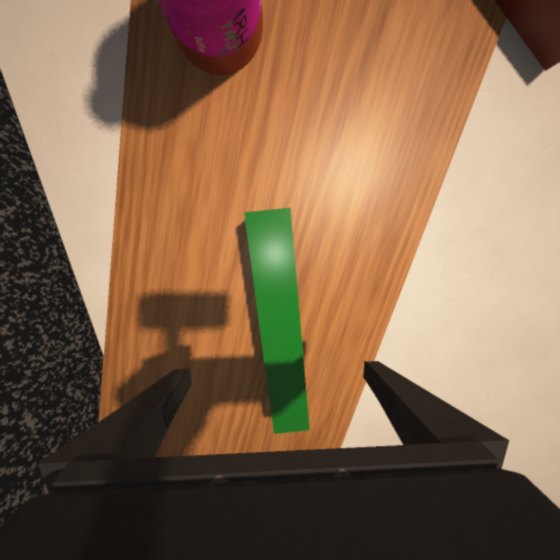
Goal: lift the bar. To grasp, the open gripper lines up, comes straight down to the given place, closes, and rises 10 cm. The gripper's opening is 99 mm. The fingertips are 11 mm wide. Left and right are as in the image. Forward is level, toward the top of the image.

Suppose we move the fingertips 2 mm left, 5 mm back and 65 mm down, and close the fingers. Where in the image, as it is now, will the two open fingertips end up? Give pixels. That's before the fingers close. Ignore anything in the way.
(218, 331) and (328, 327)

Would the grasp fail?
No.

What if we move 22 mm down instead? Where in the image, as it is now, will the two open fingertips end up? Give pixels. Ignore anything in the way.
(204, 354) and (349, 348)

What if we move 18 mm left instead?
(159, 376) and (332, 369)

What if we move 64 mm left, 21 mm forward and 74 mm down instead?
(150, 301) and (260, 297)

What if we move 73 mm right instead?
(318, 374) and (485, 367)
